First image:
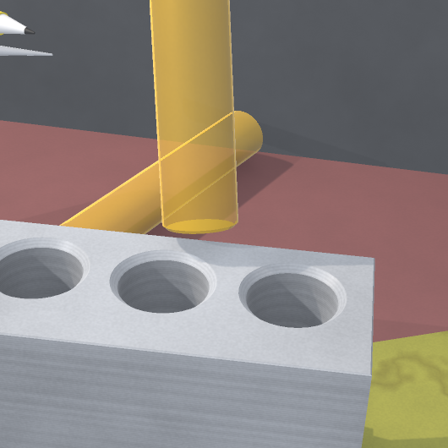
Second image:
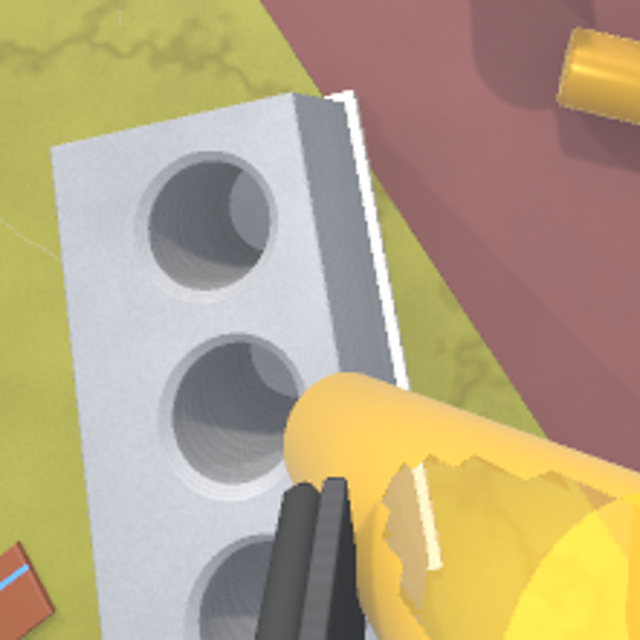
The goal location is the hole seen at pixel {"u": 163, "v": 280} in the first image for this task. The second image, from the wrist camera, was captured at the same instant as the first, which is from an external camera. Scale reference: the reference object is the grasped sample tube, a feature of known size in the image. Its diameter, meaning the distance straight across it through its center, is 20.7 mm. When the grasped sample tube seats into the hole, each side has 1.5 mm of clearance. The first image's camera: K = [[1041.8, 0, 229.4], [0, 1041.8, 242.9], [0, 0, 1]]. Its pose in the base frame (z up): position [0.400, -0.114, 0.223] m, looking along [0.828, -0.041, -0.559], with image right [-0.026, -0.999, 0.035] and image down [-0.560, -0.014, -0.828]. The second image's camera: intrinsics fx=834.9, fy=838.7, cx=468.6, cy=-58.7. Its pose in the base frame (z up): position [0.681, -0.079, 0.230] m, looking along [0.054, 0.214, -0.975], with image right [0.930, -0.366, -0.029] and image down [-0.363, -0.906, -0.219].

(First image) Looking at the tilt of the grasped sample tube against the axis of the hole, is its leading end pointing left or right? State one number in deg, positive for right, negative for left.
4

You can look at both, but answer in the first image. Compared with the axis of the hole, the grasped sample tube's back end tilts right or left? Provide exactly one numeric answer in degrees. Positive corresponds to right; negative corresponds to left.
-4

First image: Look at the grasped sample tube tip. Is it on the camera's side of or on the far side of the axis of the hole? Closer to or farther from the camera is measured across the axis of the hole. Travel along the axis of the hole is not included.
far side

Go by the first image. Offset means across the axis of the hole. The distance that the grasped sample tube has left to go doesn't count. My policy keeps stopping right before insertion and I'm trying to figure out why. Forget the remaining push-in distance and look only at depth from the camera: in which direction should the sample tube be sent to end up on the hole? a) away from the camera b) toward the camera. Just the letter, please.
b

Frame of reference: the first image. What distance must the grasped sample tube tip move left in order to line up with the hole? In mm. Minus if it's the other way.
9.6

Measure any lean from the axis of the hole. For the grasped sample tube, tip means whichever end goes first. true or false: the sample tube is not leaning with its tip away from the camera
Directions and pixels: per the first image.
true

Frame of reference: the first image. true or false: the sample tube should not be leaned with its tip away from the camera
false
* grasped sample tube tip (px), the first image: [200, 226]
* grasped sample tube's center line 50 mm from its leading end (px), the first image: [191, 38]
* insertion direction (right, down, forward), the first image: [-0.03, 0.83, 0.56]
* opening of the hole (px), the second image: [233, 415]
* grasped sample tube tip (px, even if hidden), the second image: [342, 438]
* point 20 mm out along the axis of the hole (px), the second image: [194, 457]
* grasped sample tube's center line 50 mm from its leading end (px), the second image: [403, 489]
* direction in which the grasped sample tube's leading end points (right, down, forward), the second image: [-0.28, 0.39, 0.88]
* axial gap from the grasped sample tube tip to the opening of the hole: 4.5 mm
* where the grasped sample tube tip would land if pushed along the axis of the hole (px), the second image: [347, 428]
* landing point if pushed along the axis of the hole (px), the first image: [200, 240]

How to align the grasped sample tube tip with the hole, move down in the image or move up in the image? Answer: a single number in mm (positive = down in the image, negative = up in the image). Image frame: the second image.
-2.0

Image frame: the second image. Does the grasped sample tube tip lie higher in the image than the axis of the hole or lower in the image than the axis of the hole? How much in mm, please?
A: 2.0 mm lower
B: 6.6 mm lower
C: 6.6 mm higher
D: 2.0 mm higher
A
